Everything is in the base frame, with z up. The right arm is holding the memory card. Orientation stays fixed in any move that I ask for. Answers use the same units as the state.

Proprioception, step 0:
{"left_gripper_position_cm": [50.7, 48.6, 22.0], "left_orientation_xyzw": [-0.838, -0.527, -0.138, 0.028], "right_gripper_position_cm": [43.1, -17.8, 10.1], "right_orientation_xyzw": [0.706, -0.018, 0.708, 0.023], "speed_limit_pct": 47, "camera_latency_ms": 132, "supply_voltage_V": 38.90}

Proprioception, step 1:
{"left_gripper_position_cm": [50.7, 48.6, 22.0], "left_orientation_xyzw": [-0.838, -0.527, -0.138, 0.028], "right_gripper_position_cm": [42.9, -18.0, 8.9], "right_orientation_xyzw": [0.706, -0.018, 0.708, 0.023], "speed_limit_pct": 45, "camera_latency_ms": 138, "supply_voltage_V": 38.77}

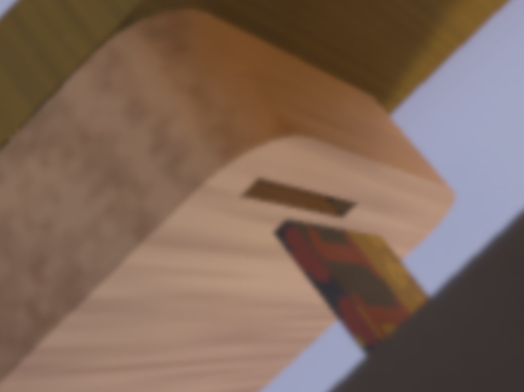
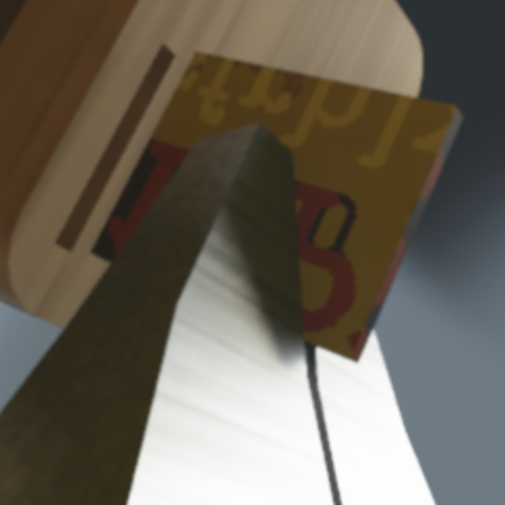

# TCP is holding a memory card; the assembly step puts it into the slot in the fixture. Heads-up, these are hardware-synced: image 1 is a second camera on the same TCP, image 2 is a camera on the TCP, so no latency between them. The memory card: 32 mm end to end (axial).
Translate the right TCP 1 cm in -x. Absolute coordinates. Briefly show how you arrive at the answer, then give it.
Now at [42.9, -18.0, 8.9]
Move by [-1.0, 0.0, 0.0]
x: 42.9 - 1.0 = 41.9
y: -18.0 + 0.0 = -18.0
z: 8.9 + 0.0 = 8.9
Answer: [41.9, -18.0, 8.9]

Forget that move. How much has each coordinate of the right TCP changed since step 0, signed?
[-0.2, -0.2, -1.2]
